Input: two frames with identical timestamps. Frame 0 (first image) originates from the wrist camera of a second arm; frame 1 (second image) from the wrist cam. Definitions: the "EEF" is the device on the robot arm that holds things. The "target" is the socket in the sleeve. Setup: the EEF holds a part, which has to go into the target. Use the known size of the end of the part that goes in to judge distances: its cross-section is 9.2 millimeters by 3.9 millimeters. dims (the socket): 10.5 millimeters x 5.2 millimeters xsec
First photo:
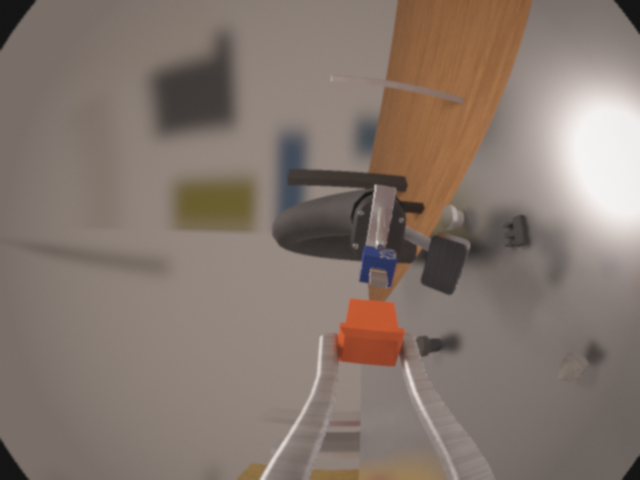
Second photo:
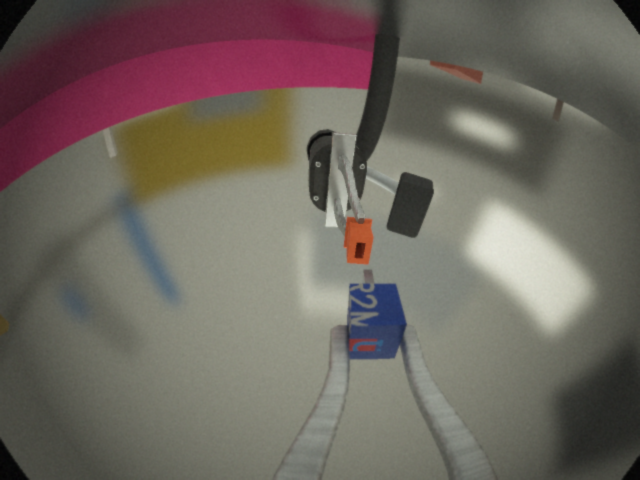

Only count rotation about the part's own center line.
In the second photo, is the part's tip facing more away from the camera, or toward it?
Away
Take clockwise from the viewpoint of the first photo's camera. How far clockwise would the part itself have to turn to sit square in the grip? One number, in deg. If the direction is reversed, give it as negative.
0
